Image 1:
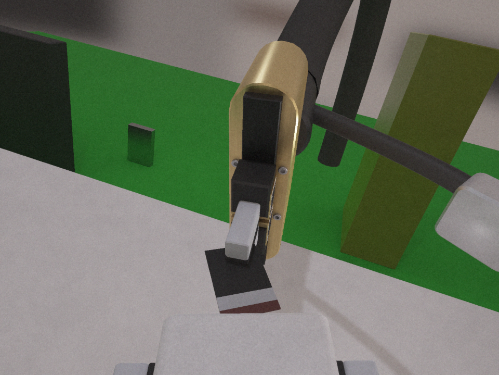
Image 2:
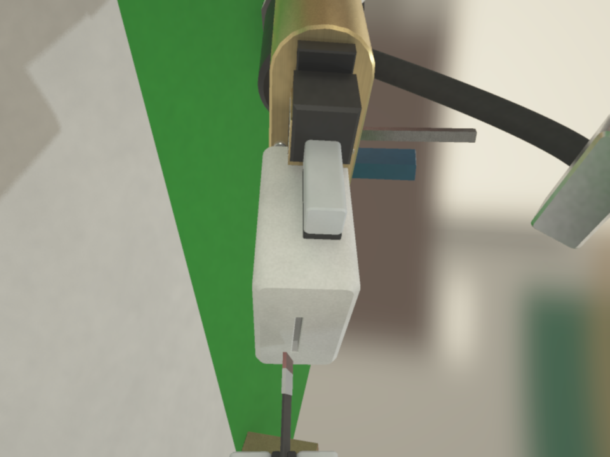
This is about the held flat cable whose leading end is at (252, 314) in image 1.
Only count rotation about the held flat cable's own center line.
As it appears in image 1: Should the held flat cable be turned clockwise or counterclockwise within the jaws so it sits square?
counterclockwise
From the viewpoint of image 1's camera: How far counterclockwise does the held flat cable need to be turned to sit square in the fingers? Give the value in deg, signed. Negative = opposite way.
5
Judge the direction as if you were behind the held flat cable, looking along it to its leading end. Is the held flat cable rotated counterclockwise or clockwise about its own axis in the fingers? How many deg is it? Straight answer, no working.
counterclockwise, 5°
